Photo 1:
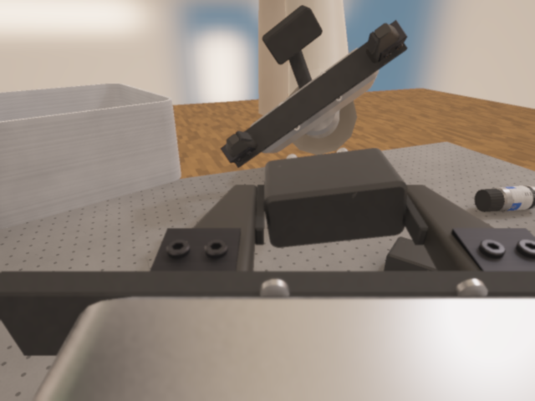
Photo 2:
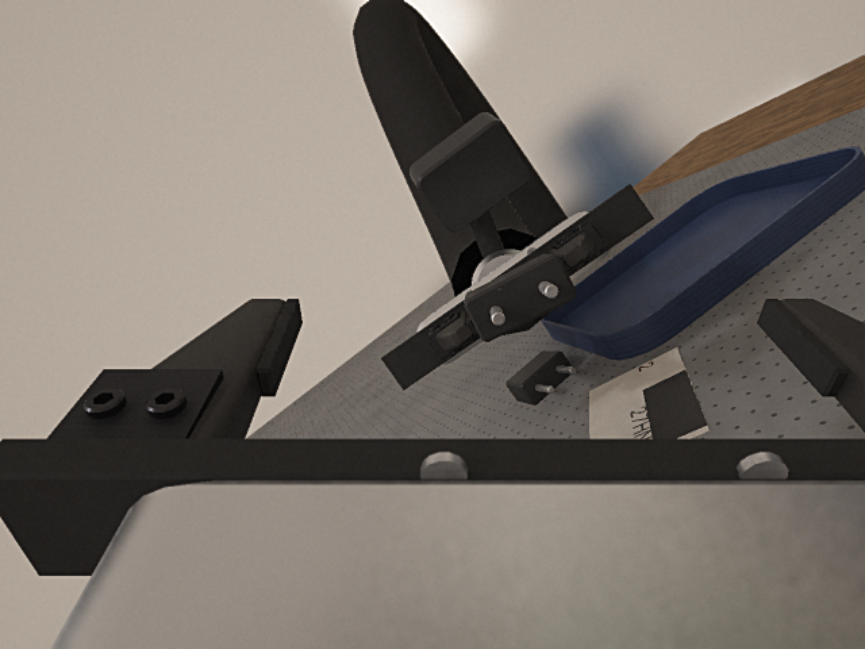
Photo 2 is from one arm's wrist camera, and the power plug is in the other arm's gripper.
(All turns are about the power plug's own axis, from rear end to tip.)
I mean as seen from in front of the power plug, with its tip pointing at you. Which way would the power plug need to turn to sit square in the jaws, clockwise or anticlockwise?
Anticlockwise
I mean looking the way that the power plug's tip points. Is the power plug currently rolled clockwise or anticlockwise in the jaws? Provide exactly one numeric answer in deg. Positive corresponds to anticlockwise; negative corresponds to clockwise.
7.6
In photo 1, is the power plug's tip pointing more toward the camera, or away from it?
Away
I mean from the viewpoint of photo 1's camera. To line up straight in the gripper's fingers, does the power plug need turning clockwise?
Yes
